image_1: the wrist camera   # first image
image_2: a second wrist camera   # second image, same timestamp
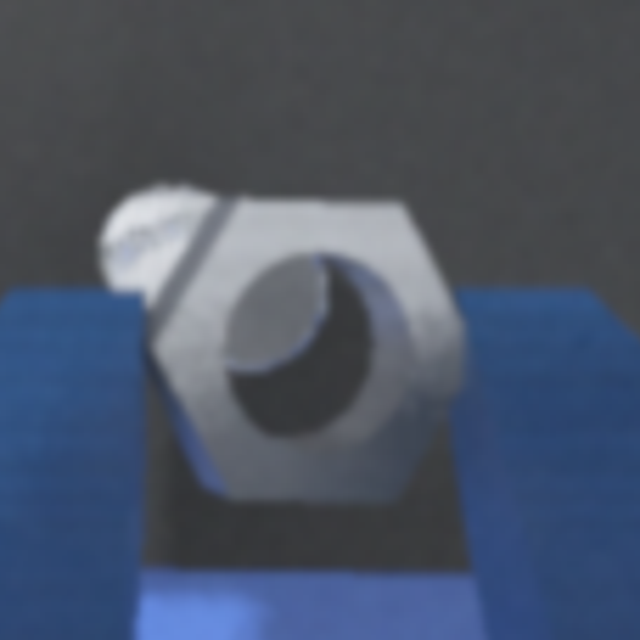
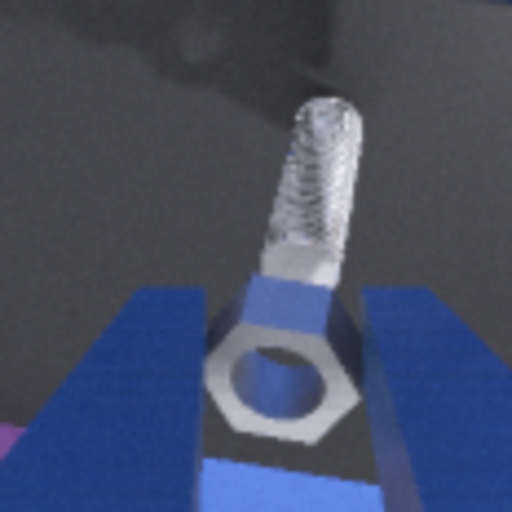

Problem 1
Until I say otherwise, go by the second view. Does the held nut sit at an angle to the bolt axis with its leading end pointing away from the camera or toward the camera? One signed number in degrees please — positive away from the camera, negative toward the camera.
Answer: -3

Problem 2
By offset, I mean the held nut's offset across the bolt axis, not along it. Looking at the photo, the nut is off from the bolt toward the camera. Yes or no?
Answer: Yes
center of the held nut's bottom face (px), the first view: [284, 342]
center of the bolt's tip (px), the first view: [251, 291]
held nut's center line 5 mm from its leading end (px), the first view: [317, 350]
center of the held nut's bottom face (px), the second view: [289, 331]
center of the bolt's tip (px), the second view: [299, 271]
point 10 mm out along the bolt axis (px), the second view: [280, 362]
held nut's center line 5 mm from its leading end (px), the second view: [277, 383]
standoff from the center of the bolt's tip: 8.0 mm
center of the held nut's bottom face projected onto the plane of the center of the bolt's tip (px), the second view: [304, 260]
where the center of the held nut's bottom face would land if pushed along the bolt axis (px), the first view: [242, 321]

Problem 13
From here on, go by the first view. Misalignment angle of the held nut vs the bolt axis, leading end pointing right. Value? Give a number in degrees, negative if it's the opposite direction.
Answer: -1

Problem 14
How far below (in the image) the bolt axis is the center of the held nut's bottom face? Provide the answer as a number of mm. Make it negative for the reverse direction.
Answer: 1.1

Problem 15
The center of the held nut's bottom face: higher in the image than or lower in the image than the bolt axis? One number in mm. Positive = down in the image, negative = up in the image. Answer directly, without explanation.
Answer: 1.1
